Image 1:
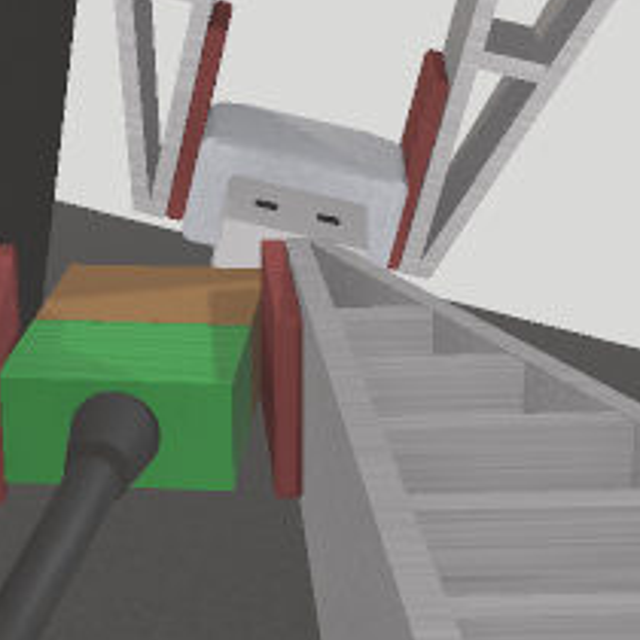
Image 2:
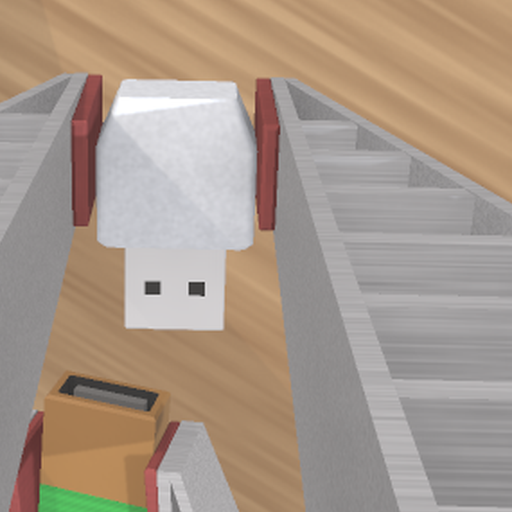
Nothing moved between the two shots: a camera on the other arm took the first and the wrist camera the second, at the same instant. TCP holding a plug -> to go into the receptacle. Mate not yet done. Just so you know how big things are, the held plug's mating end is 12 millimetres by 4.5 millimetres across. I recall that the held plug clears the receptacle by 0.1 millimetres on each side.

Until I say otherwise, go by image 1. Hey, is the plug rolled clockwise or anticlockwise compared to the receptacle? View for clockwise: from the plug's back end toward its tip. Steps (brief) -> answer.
Across its tip, its midline runs from (216, 244) to (362, 278)
Matched to the receptacle, that would run from (214, 260) to (364, 261)
So it's rolled about 14° anticlockwise
Final answer: anticlockwise
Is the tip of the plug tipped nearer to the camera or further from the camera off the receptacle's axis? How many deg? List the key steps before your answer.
Tip at (289, 261)
20 mm back along its center line: (295, 184)
If it were straight, that would be at (307, 196)
The difference has a component of 7.2 px nearer to the camera
At about 10.78 px/mm, that's 7.2 / 10.78 = 0.7 mm
Its back end leans asin(0.7 / 20) = 2° that way, so its tip points further from the camera
Final answer: 2° further
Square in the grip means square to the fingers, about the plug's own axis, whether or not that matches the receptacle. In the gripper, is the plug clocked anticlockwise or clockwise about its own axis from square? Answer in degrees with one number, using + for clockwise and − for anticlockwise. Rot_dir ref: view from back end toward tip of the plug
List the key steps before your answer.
Across its tip, its midline runs from (216, 244) to (362, 278)
Square in the fingers, that would run from (216, 244) to (362, 278)
So it's rolled about 0°
Final answer: 0
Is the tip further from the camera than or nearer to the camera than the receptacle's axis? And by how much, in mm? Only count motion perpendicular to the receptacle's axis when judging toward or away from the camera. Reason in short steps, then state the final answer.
Image 1: tip at (289, 261), receptacle at (170, 311)
Image 2: tip at (174, 321), receptacle at (108, 392)
Let g be the gap along the axis, d the offset away from image 1's camera, and s the offset to the right in image 1
s ≈ 7.2 mm
In image 1 it looks 7.5 mm out along the axis: 0.35 g - 0.93 d + 0.07 s = 7.5
In image 2 it looks 9.0 mm out along the axis: 0.86 g + 0.51 d + 0.03 s = 9.0
Solving: g = 12.0 mm, d = -3.0 mm
Final answer: 3.0 mm nearer
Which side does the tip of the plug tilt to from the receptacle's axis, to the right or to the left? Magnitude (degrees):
4° right
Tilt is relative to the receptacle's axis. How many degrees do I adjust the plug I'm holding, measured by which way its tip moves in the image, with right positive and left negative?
-4°
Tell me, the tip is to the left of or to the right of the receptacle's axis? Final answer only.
right
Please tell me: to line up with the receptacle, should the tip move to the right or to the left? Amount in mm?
7.2 mm left
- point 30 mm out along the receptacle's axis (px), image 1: (218, 204)
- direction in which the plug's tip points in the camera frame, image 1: [-0.08, 0.40, -0.91]
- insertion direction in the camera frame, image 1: [-0.14, 0.35, -0.93]
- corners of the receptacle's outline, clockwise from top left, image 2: (70, 374), (159, 393), (149, 412), (57, 392)
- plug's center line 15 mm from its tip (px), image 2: (176, 209)
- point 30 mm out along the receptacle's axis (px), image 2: (124, 172)
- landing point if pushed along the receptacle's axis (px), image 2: (166, 406)
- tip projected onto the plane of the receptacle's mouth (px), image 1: (275, 308)
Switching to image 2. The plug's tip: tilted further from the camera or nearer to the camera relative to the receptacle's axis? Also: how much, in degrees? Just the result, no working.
2° further
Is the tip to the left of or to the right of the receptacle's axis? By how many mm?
7.5 mm right
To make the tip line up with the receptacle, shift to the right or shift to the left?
left
